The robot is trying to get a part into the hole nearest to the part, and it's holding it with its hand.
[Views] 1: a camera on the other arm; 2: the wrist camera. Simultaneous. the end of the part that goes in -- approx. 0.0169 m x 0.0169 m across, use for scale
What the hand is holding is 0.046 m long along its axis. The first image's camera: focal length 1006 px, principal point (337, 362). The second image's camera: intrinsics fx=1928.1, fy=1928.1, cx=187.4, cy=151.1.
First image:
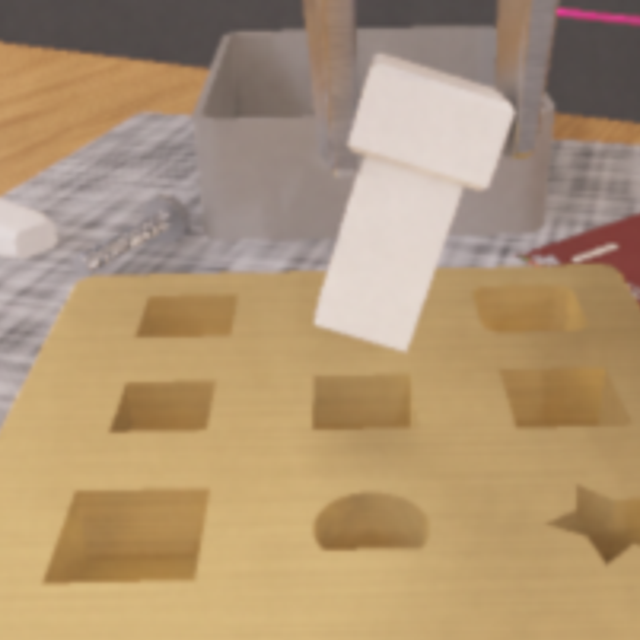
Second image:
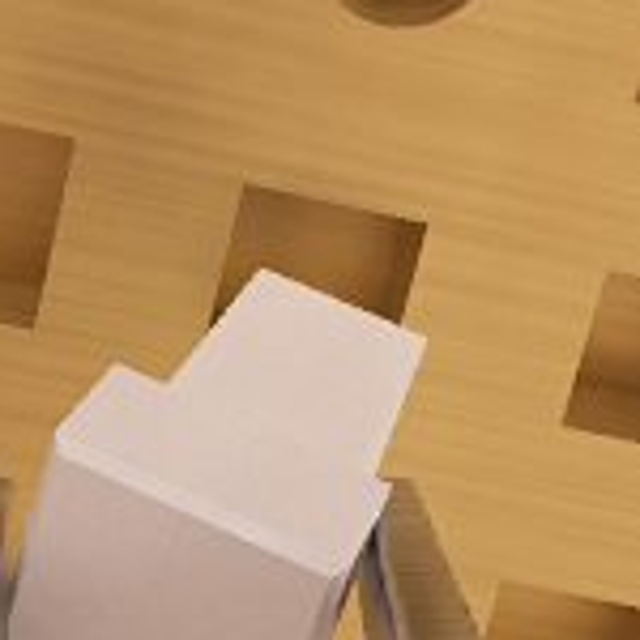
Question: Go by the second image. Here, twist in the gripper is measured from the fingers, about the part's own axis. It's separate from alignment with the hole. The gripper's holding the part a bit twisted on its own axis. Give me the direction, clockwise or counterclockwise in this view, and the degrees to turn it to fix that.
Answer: Counterclockwise, 17°

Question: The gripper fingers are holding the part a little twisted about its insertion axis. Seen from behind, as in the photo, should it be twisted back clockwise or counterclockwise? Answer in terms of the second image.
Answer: Counterclockwise

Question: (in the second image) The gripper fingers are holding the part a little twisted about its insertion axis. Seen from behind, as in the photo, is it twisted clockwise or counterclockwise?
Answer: Clockwise

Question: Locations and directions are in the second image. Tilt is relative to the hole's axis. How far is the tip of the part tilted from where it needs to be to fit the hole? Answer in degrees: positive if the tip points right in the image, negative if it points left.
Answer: +19°

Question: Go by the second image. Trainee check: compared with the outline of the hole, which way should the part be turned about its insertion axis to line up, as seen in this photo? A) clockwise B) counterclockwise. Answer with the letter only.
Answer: B

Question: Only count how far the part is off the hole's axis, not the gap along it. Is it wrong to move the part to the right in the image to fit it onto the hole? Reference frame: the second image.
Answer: No

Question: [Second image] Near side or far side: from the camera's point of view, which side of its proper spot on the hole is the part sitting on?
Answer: Far side

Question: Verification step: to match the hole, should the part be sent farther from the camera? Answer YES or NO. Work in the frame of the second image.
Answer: NO

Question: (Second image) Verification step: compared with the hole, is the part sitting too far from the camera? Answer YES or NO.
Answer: YES
